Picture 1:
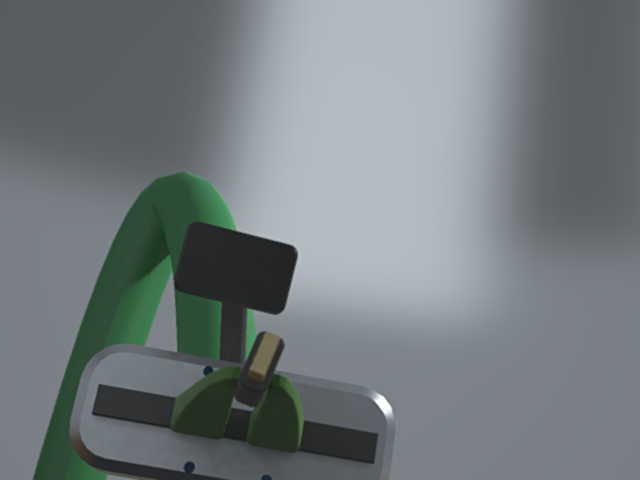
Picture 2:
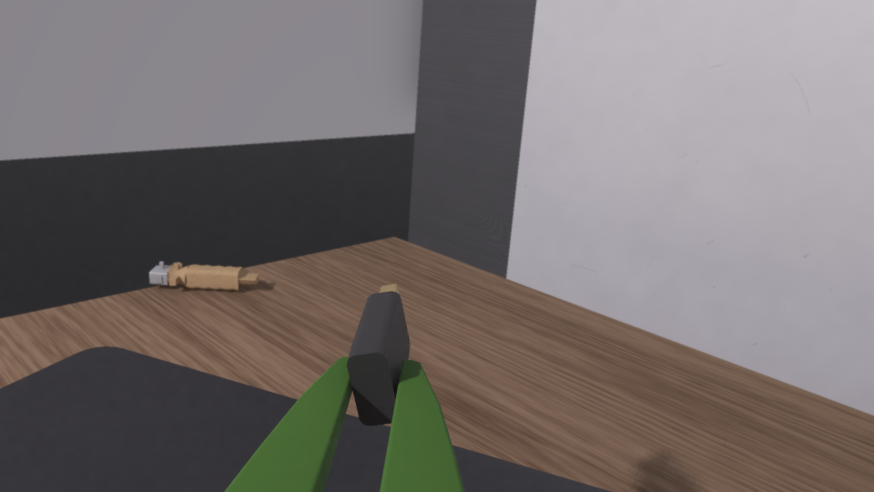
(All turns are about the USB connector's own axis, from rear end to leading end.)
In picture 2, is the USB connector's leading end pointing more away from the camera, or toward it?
away
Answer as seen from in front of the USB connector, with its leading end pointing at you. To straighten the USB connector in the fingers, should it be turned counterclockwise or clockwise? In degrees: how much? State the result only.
counterclockwise, 12°
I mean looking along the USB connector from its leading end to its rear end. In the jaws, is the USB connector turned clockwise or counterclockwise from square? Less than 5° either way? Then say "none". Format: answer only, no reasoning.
clockwise
